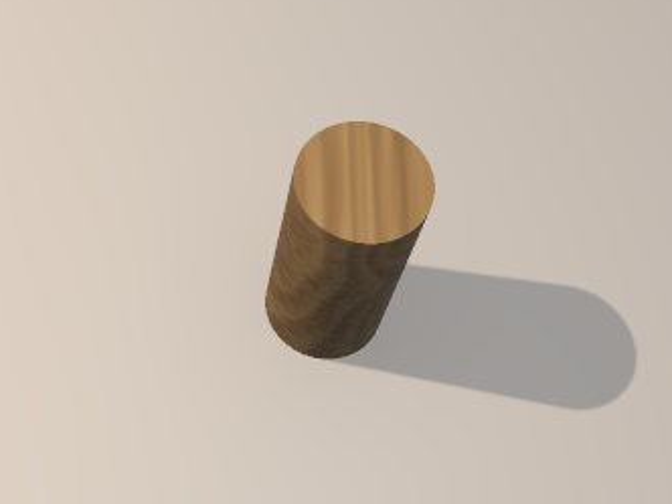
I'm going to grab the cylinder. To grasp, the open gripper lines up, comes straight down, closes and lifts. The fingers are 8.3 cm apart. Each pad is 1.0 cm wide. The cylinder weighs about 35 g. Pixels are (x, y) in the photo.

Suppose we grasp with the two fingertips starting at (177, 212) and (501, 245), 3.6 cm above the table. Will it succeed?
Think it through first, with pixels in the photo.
Way in: clear.
The fingers overlap it by 3.3 cm from their tips.
Width at the pads: 3.2 cm
Once gripped, the pads press on it head-on.
Weight: about 35 g
Center of mass: (341, 248), 0.5 cm horizontally from the middle of where it's gripped
The pads can hold that.
Answer: Yes
